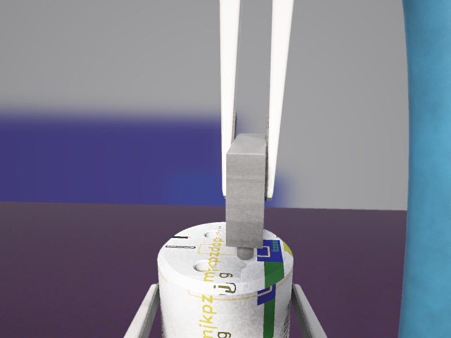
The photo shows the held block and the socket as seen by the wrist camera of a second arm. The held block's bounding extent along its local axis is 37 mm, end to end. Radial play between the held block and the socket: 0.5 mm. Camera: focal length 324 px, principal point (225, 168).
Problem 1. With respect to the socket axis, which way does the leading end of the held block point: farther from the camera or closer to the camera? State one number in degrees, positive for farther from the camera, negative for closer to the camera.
0
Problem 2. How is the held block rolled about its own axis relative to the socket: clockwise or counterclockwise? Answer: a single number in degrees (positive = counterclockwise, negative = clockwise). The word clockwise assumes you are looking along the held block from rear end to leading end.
-2
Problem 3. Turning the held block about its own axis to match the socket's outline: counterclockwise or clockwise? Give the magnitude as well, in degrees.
Counterclockwise, 2°
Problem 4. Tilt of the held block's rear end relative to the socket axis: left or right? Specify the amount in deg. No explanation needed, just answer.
0°
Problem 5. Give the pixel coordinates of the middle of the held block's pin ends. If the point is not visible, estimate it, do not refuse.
(247, 240)
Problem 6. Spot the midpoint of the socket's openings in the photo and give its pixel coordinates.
(208, 248)
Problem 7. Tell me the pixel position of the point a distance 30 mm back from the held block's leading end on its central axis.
(248, 162)
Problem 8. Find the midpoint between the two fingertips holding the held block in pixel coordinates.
(247, 198)
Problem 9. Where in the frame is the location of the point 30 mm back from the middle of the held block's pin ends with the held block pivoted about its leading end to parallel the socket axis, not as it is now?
(248, 162)
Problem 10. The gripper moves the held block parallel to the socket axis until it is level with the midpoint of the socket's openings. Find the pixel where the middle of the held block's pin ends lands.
(247, 248)
